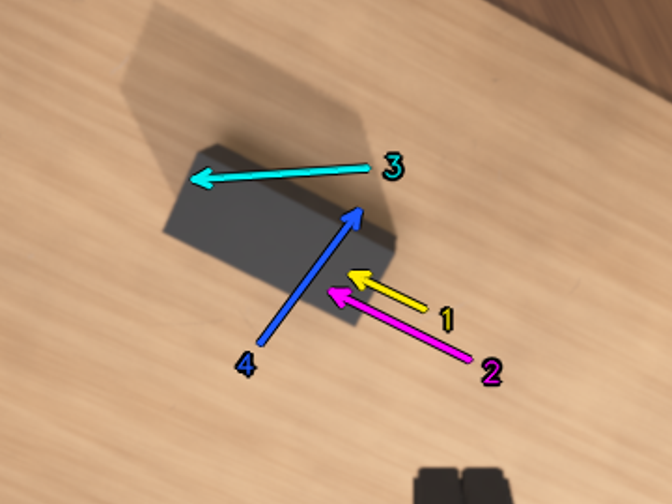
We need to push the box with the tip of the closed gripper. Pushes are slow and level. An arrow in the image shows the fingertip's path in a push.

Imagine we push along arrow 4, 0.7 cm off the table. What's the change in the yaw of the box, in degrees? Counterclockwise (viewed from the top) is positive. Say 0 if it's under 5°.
55
